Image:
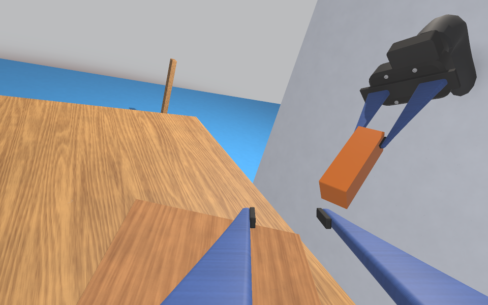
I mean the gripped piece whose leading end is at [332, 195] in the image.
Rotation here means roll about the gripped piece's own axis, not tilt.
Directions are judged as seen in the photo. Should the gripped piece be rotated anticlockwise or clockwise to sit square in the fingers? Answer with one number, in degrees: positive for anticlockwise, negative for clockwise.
23
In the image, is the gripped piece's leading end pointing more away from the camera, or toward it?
toward
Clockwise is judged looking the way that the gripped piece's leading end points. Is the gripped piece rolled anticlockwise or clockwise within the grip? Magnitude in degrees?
anticlockwise, 23°
